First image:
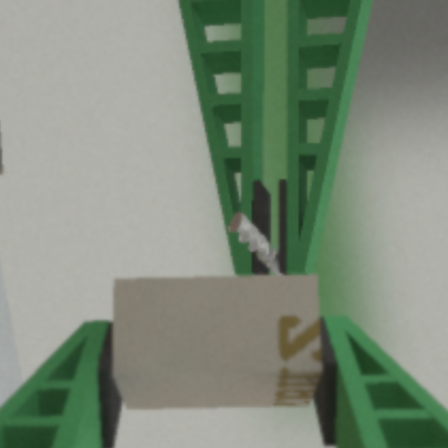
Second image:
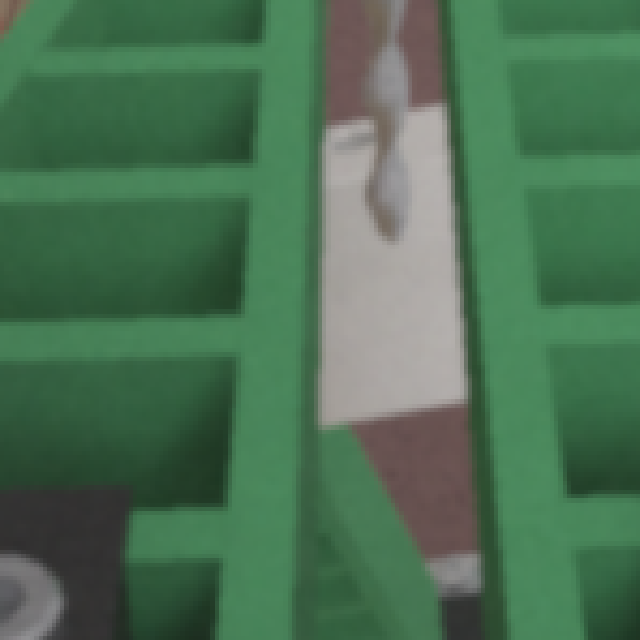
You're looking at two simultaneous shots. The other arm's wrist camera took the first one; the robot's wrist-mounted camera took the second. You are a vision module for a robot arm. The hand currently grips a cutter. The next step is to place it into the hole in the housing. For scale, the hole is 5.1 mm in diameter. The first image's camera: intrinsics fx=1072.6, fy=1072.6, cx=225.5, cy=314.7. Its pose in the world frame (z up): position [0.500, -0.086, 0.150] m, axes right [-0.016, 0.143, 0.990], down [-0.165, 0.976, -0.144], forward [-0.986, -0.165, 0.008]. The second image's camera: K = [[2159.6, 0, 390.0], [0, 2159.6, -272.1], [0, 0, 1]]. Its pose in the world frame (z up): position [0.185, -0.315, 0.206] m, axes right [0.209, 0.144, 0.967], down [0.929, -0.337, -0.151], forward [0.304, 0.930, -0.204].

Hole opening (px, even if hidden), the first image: [205, 374]
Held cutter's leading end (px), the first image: [235, 222]
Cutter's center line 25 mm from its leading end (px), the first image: [257, 244]
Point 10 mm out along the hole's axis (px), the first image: [206, 386]
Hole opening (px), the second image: [353, 141]
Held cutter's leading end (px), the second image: [388, 230]
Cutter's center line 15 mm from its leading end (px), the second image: [384, 94]
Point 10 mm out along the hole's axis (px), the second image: [332, 57]
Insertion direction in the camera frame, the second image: [0.23, 0.96, 0.18]
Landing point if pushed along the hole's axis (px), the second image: [394, 254]
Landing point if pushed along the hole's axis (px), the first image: [236, 217]
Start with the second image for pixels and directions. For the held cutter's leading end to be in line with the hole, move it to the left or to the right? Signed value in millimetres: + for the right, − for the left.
-1.4
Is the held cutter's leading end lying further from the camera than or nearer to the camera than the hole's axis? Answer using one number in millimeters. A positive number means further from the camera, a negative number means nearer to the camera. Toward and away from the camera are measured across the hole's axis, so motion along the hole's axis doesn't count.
-32.3
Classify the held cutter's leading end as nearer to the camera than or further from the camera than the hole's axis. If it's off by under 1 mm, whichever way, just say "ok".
Nearer
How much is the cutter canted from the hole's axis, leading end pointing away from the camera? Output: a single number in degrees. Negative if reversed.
12
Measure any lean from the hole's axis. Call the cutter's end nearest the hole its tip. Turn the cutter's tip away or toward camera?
toward
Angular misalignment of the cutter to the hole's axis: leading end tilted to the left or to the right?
Left
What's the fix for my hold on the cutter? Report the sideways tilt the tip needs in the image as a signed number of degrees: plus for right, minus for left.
10°
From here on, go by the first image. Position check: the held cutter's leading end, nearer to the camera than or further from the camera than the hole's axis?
Further
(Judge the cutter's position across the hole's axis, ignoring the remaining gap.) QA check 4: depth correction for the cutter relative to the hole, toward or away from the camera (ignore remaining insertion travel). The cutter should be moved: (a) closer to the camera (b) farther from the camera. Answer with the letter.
a
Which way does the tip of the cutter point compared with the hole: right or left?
Left
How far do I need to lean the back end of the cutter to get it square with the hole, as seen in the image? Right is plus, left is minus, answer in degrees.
-12°
